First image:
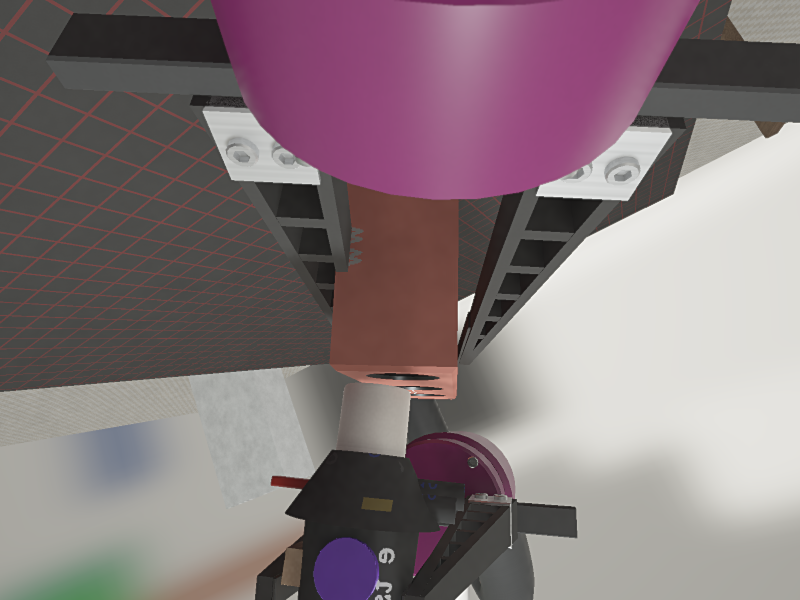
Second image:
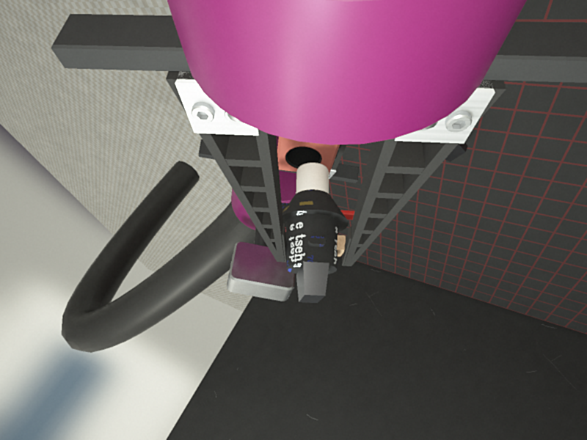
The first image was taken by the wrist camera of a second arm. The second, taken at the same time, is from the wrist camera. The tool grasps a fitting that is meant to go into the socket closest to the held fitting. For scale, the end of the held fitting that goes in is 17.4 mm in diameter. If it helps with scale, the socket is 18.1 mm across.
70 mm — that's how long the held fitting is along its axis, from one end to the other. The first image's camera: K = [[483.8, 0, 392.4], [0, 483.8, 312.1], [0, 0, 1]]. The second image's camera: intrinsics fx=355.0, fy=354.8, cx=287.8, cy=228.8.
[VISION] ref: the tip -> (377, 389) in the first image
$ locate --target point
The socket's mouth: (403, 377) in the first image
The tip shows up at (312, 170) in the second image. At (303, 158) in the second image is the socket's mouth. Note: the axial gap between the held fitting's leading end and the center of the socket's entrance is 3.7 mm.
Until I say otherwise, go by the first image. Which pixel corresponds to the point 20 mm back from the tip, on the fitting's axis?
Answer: (368, 469)

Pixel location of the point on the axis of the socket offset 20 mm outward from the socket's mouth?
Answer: (400, 454)

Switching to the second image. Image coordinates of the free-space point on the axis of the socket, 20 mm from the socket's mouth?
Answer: (301, 189)

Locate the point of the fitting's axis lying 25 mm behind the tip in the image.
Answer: (312, 212)

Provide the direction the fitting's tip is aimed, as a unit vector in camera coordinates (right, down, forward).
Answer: [0.03, -0.94, 0.35]

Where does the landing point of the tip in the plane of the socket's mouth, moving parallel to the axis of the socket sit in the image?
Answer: (312, 165)

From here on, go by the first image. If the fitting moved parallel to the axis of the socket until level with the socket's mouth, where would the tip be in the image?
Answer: (378, 374)

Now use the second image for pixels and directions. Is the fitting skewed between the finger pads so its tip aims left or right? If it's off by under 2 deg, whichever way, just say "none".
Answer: Left

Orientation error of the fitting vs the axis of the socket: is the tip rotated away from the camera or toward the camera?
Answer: Toward

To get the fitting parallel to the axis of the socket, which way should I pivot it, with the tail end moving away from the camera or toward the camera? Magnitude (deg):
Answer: 6 deg toward

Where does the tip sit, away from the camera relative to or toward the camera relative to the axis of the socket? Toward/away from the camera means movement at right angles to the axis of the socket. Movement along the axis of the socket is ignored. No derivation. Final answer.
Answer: Away

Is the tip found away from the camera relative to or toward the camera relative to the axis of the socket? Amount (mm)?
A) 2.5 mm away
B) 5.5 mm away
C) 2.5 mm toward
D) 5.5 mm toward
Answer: B

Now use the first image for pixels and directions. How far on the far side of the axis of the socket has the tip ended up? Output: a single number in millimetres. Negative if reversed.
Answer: -4.0

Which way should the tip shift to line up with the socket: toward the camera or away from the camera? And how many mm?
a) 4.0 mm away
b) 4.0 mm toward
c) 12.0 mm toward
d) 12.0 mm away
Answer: a
